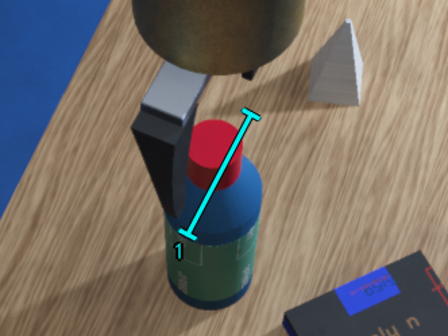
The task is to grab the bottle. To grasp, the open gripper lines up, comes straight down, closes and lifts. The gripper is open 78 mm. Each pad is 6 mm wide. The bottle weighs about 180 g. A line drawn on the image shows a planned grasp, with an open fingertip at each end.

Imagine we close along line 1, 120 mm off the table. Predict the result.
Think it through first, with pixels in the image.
Open fingertips: (187, 234) and (251, 114)
Way in: clear.
The fingers overlap it by 26 mm from their tips.
Width at the pads: 30 mm
Once gripped, the pads press on it about 30° from head-on.
Weight: about 180 g
Center of mass: (211, 224), 4 mm horizontally from the middle of where it's gripped
The pads can hold that.
Answer: It's held firmly, and lifts cleanly.
